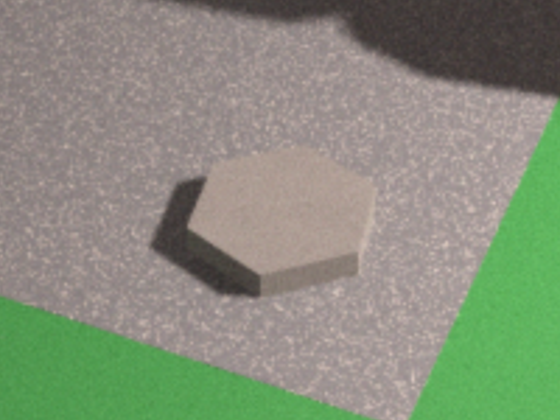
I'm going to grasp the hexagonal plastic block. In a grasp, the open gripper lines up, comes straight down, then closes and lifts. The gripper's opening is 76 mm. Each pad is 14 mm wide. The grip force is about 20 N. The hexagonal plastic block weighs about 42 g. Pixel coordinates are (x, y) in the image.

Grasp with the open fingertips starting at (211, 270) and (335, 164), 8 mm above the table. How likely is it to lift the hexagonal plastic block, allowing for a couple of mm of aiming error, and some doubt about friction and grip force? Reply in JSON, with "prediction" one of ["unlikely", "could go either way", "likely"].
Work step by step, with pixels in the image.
Way in: clear.
The fingers overlap it by 5 mm from their tips.
Width at the pads: 66 mm
Once gripped, the pads press on it head-on.
Weight: about 42 g
Center of mass: (283, 217), 2 mm horizontally from the middle of where it's gripped
The pads can hold that.
Answer: {"prediction": "likely"}
